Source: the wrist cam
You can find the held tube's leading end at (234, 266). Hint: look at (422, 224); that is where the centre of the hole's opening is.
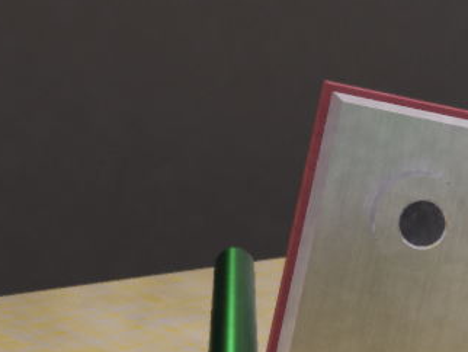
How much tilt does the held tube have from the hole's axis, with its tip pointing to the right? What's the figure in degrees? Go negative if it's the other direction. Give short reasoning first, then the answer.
Tip at (234, 266)
30 mm back along its center line: (233, 343)
If it were straight, that would be at (226, 318)
The difference has a component of 6.7 px to the right
At about 7.11 px/mm, that's 6.7 / 7.11 = 0.9 mm
Its rear end leans asin(0.9 / 30) = 2° that way, so its tip points to the left
=> -2
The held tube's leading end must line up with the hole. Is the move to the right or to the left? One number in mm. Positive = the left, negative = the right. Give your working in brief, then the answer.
Tip at (234, 266), hole at (422, 224)
Gap along the axis ≈ 9.0 mm
Pushed straight in, it lands at (236, 254)
Its miss has a component of 186.3 px to the left
Scale that way ≈ 5.5 px/mm
Offset = 186.3 / 5.5 = 33.9 mm
=> -33.9
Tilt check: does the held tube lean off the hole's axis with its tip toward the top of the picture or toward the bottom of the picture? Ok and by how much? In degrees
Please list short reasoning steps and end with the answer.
Tip at (234, 266)
30 mm back along its center line: (233, 343)
If it were straight, that would be at (226, 318)
The difference has a component of 25.4 px toward the bottom of the picture
At about 6.99 px/mm, that's 25.4 / 6.99 = 3.6 mm
Its rear end leans asin(3.6 / 30) = 7° that way, so its tip points toward the top of the picture
=> 7° up
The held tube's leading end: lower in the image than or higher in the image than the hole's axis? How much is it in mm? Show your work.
Tip at (234, 266), hole at (422, 224)
Gap along the axis ≈ 9.0 mm
Pushed straight in, it lands at (236, 254)
Its miss has a component of 29.1 px toward the bottom of the picture
Scale that way ≈ 5.45 px/mm
Offset = 29.1 / 5.45 = 5.3 mm
=> 5.3 mm lower
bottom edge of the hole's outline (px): (422, 247)
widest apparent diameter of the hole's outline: 46 px
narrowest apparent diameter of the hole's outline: 45 px
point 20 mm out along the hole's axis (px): (442, 248)
